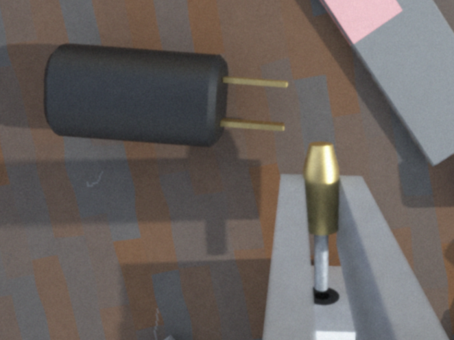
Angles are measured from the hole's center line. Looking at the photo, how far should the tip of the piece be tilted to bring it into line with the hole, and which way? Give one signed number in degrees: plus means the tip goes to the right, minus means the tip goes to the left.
-2°
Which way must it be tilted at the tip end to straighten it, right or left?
left
